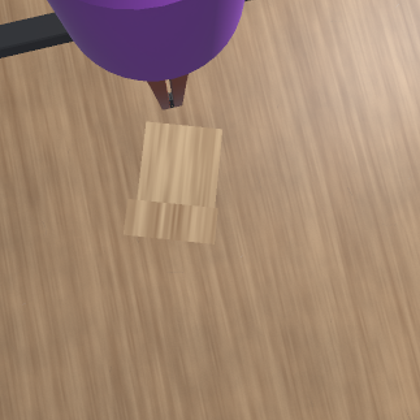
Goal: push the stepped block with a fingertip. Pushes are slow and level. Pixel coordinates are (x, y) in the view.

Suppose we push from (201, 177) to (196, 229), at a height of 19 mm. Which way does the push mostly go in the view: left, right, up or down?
down

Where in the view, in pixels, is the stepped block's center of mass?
(175, 200)

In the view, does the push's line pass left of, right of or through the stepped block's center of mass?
Right of it

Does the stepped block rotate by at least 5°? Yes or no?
Yes
